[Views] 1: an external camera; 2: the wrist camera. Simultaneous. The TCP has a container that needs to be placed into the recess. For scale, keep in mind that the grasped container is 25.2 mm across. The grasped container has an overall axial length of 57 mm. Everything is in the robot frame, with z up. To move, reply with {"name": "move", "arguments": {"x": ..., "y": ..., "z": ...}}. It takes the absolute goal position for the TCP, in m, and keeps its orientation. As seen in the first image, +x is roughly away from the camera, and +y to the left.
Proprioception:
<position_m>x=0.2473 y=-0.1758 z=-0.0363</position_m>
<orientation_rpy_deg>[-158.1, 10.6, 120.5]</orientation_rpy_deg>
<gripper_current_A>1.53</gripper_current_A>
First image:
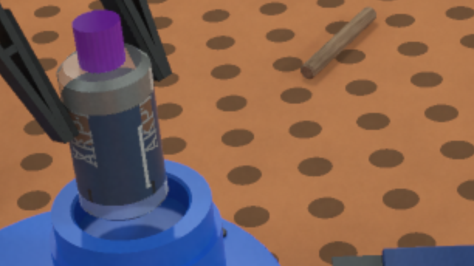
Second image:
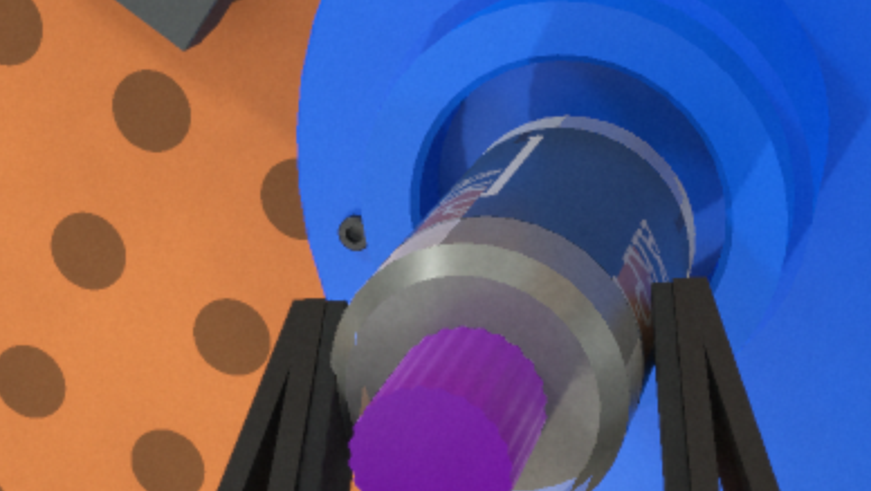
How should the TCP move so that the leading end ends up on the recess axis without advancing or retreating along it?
{"name": "move", "arguments": {"x": 0.2474, "y": -0.1774, "z": -0.0363}}

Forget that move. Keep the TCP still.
{"name": "move", "arguments": {"x": 0.2473, "y": -0.1758, "z": -0.0363}}
